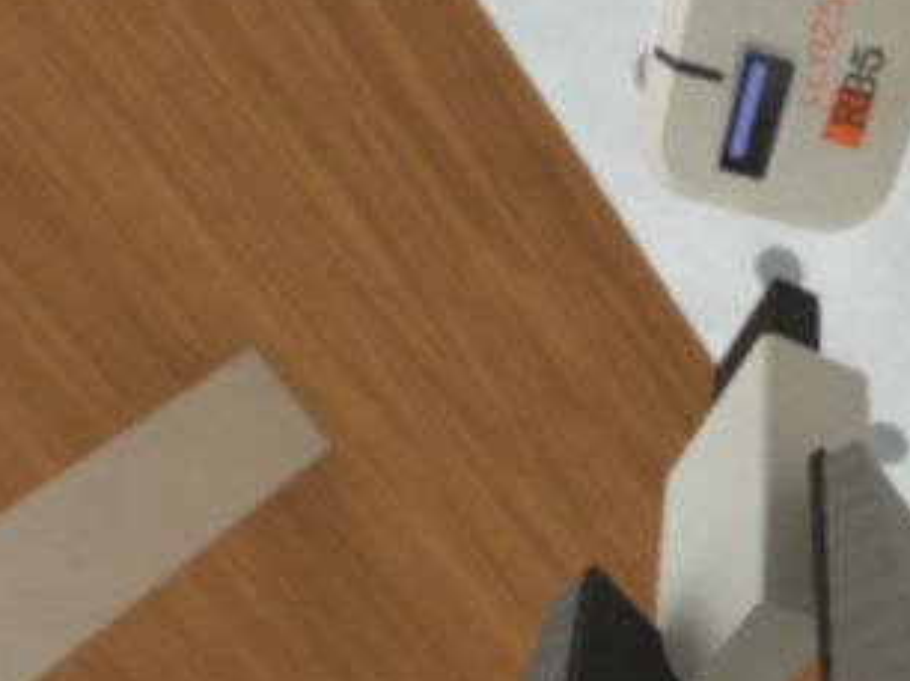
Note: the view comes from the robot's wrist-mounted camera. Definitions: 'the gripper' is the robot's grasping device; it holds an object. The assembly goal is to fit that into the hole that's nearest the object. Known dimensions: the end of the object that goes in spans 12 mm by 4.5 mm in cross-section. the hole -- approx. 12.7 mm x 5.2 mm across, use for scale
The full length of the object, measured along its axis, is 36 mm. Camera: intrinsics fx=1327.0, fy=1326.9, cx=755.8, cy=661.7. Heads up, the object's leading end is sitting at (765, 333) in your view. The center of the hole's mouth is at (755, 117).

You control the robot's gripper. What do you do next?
Tilt the object's back end 7.9 degrees closer to the camera, pivoting on its leading end. Turn it 12.5 degrees counterclockwise, as seen from its back end. Shift the object 1 mm left and 6 mm closer to the camera. Then slide it straight in.
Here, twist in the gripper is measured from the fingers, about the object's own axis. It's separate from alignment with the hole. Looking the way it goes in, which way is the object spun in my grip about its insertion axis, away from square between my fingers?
Counterclockwise
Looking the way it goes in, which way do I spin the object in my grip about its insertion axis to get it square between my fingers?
Clockwise
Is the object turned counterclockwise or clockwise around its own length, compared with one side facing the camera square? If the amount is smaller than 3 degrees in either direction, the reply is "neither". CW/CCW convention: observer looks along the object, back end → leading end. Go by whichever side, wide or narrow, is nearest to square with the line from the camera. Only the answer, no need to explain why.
clockwise
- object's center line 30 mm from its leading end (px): (760, 594)
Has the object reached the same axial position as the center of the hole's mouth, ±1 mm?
no
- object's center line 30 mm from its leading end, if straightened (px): (768, 555)
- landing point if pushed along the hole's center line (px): (763, 175)
